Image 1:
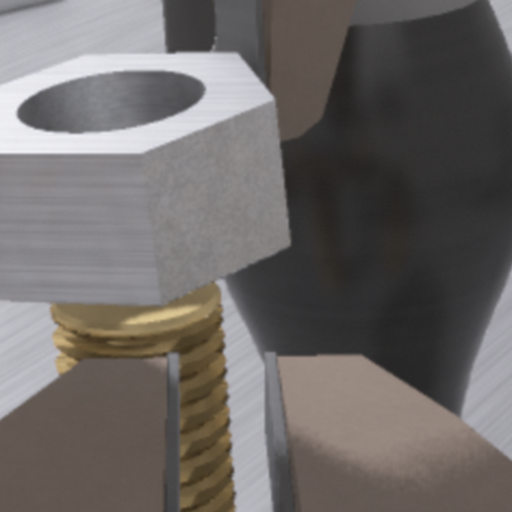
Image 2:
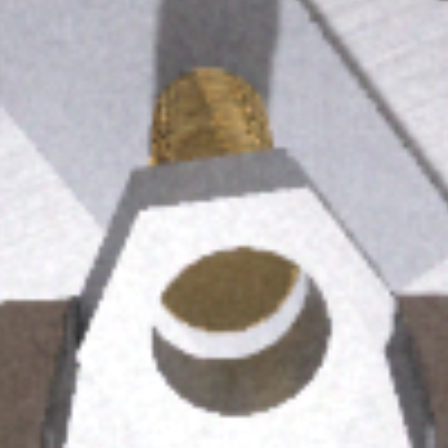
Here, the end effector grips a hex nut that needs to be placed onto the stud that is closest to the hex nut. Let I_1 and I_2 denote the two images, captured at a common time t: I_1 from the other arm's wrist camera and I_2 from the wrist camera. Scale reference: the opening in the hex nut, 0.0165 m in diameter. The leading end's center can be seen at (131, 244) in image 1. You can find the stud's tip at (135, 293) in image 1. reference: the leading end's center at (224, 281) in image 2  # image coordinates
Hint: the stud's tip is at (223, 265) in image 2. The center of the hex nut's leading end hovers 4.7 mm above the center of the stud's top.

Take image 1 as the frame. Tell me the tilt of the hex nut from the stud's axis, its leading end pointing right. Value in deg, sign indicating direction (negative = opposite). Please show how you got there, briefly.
Leading end at (131, 244)
10 mm back along its center line: (116, 139)
If it were straight, that would be at (122, 137)
The difference has a component of 6.2 px left
At about 11.51 px/mm, that's 6.2 / 11.51 = 0.5 mm
Its back end leans asin(0.5 / 10) = 3° that way, so its leading end points right
Final answer: 3
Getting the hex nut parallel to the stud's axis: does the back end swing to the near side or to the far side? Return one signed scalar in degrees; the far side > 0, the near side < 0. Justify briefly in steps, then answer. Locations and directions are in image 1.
If it were straight, the hex nut would be seen about 70° from end-on
It's seen about 68° from end-on
Its back end leans 70 - 68 = 2° to the near side, so its leading end points to the far side
Final answer: 2
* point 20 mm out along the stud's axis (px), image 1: (117, 78)
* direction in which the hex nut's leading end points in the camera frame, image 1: [0.12, 0.91, 0.40]
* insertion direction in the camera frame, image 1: [0.07, 0.93, 0.36]
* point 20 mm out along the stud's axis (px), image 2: (231, 342)
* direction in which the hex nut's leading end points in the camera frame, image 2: [-0.09, -0.32, 0.94]
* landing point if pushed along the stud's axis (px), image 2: (223, 265)
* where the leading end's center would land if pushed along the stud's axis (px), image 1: (135, 293)
